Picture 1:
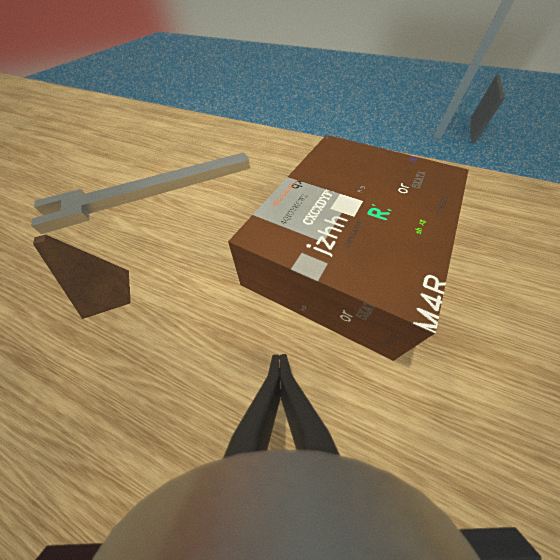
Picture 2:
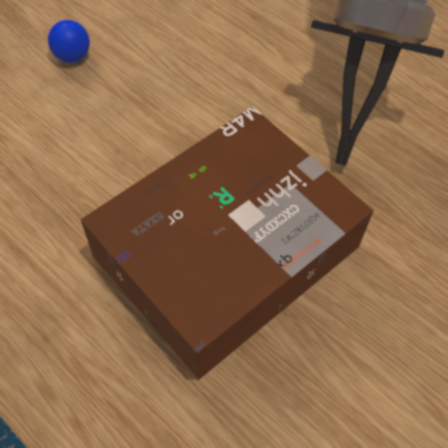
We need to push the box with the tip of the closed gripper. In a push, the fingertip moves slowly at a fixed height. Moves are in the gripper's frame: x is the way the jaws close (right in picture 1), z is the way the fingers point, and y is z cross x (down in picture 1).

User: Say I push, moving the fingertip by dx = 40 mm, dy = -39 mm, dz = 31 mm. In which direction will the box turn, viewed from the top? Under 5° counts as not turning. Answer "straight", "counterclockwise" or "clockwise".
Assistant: straight
